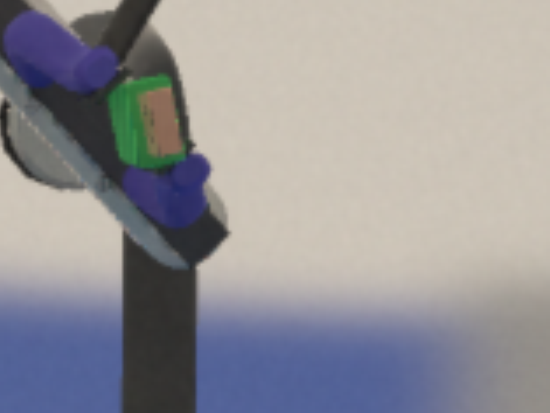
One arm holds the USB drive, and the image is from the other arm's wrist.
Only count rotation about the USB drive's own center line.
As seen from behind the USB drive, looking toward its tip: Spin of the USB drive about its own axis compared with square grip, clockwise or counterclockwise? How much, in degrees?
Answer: 30 deg counterclockwise

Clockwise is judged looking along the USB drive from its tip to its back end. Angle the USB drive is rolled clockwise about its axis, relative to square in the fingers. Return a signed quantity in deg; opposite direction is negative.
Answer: 30

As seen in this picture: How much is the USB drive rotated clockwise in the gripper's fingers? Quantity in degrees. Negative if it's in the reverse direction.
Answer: 30

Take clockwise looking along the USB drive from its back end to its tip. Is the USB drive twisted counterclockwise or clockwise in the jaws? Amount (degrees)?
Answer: 30 deg counterclockwise
